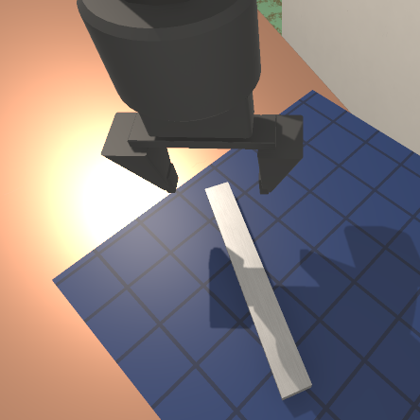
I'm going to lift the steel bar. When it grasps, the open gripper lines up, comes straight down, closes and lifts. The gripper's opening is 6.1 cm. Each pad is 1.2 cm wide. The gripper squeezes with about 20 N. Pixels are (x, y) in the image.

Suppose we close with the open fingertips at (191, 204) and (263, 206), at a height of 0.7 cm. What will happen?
It swings in the fingers, since they grip too far from its center of mass.
